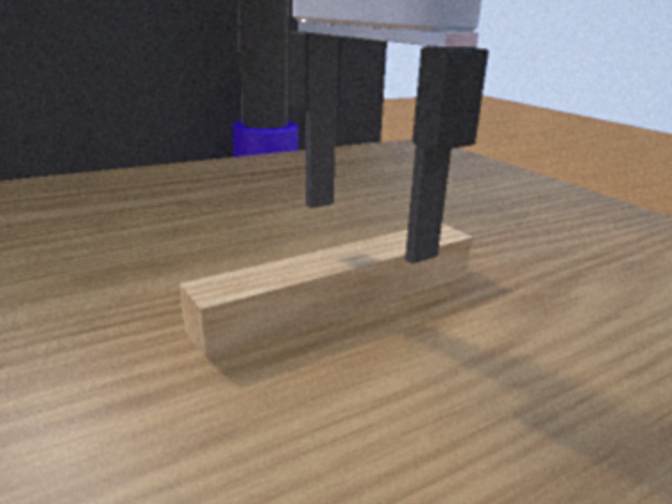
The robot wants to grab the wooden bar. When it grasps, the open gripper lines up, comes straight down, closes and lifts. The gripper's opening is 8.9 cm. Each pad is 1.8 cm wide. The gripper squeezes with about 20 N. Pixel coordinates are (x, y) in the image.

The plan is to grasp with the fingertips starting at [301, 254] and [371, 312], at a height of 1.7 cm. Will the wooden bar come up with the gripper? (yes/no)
yes
